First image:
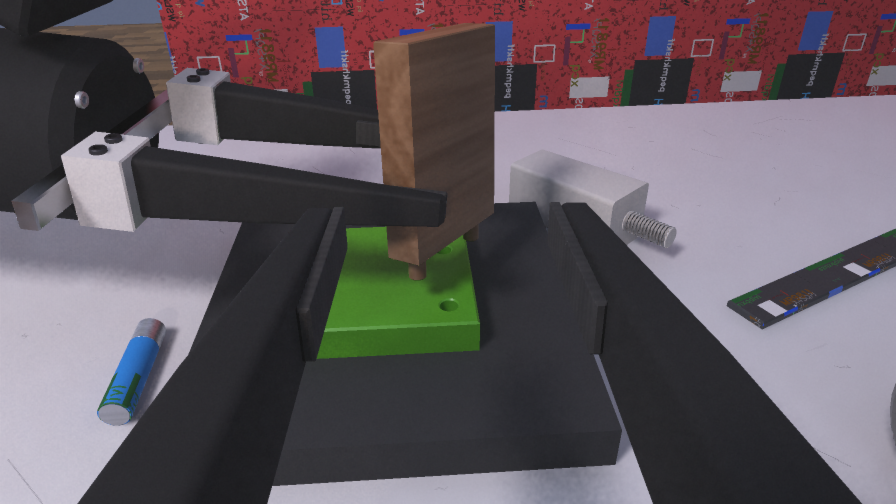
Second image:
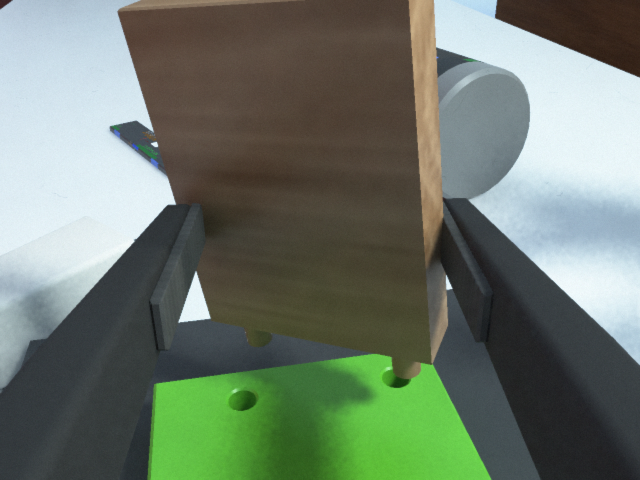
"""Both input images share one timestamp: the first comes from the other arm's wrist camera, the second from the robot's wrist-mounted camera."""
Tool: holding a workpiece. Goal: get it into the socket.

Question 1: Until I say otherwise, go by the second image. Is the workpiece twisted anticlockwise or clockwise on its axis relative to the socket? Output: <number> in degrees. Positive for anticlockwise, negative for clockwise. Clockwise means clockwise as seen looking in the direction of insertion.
-35

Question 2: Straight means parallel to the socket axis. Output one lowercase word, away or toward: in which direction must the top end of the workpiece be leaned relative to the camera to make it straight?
away

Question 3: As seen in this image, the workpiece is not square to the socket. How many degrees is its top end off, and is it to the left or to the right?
7 degrees, to the left

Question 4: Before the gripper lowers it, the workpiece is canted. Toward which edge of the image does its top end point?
Left

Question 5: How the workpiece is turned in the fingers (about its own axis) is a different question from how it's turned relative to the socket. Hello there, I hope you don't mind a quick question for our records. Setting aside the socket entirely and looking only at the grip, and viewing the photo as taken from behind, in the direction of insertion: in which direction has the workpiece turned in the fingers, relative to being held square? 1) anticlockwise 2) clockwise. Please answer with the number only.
2
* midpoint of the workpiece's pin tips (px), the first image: (445, 257)
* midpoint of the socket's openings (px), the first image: (445, 275)
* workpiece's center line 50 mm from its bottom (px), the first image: (441, 116)
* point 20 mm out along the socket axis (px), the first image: (445, 227)
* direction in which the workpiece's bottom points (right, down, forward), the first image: [0.02, 0.91, 0.42]
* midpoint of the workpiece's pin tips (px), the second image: (329, 354)
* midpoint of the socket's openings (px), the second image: (320, 387)
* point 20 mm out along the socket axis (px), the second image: (318, 317)
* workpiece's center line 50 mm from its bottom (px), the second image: (292, 145)
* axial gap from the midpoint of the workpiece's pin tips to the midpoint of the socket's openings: 9 mm
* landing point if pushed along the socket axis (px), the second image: (330, 386)
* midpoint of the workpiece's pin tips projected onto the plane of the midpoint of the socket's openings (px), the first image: (446, 278)

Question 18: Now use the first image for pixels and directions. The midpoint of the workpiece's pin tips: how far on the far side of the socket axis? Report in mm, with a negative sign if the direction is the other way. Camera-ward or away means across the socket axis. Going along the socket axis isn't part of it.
-2

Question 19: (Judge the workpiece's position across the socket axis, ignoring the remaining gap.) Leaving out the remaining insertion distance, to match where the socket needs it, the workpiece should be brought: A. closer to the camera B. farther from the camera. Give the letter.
B

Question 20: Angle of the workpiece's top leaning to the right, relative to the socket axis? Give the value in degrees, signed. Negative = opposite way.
-1

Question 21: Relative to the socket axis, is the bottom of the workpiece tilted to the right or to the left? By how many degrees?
right, 1°
